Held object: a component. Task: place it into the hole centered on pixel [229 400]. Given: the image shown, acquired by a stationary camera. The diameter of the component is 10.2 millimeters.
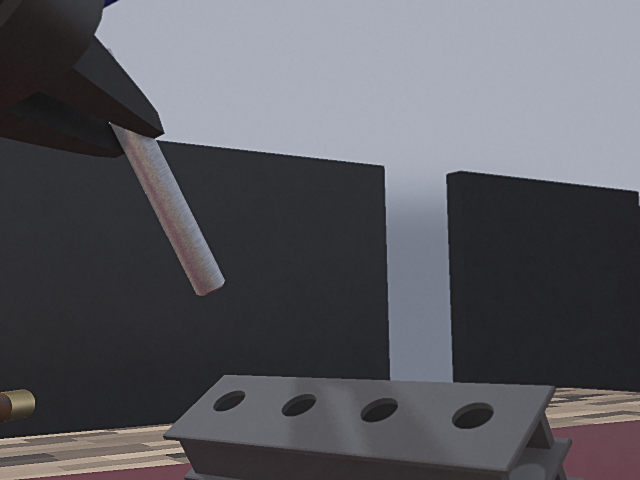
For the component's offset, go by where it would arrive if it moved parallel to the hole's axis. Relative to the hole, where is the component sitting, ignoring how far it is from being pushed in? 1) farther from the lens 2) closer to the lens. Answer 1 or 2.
1
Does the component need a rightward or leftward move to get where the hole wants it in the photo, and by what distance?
Leftward, 9.6 mm
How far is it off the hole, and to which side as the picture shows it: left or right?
9.6 mm to the right
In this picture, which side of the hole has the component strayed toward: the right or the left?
It has strayed toward the right.
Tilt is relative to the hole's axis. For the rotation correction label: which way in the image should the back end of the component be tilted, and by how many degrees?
Right, 1.9°
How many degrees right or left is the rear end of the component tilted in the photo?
1.9° left.
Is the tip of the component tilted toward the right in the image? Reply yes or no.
yes
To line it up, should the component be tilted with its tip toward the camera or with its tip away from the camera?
Tilt it 4.7° with its tip away from the camera.
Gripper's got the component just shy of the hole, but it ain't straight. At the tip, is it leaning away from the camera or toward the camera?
Toward
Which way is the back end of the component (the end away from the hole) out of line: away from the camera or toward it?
Away from the camera
